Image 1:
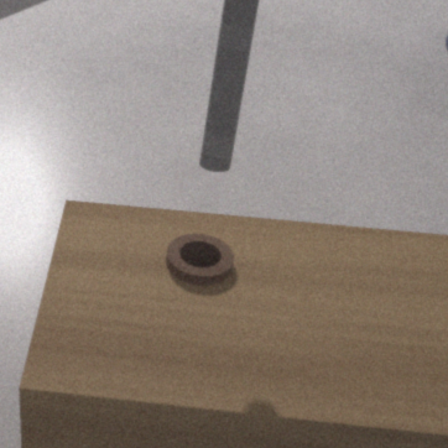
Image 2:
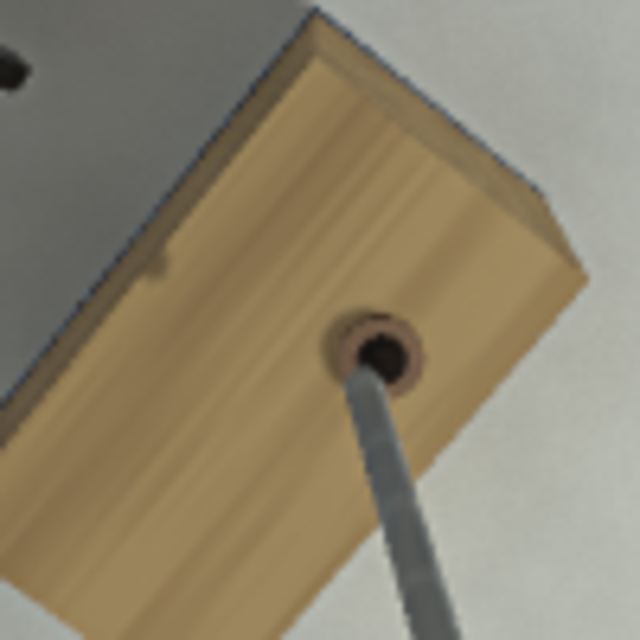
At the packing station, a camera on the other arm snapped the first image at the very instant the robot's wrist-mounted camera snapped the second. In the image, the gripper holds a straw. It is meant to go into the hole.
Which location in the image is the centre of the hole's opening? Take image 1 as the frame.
x=200, y=254

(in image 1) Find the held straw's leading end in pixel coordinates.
x=214, y=165

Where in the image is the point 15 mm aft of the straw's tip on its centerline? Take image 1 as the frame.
x=231, y=64

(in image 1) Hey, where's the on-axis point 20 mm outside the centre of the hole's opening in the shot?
x=215, y=149

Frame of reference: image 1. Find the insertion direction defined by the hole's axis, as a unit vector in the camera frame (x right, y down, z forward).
[-0.03, 0.80, 0.60]

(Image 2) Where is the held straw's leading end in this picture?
x=362, y=386

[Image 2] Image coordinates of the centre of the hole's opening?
x=381, y=360

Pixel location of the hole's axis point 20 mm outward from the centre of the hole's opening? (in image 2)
x=386, y=406

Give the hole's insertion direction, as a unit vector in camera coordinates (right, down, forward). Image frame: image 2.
[-0.01, -0.28, 0.96]

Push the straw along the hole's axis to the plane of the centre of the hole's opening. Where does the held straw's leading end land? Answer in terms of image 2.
x=359, y=342

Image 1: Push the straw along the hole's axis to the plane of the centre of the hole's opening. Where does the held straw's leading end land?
x=199, y=268

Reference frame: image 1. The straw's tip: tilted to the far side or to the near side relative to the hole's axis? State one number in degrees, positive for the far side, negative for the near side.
-9

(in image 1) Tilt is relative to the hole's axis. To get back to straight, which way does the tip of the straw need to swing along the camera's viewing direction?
Away from the camera

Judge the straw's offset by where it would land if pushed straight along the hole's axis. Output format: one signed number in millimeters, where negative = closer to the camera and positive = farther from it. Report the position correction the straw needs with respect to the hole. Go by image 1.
4

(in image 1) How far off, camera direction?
4 mm too close to the camera.

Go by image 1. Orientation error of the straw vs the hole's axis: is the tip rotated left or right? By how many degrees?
1° left

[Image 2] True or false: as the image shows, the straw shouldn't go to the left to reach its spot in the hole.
True

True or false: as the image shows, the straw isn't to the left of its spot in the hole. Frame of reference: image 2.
False
